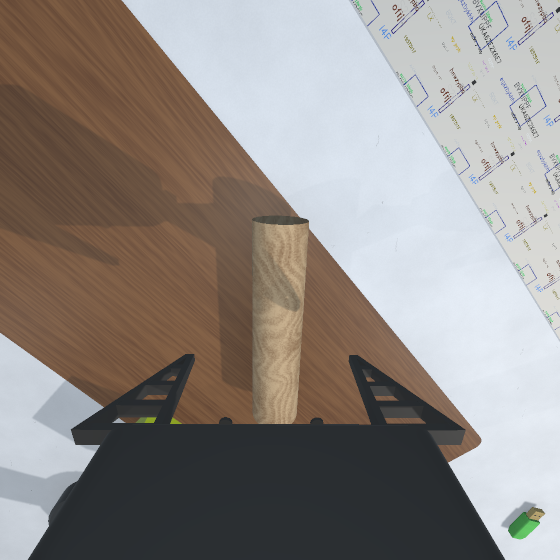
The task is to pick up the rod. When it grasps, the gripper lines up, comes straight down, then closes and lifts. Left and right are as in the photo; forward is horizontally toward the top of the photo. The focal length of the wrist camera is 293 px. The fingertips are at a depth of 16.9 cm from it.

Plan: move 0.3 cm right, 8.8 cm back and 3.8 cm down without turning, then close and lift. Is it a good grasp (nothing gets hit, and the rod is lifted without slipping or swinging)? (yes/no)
no

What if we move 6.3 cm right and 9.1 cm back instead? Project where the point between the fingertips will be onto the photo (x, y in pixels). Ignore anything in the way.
[365, 467]

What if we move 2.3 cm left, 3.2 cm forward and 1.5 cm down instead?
[232, 297]
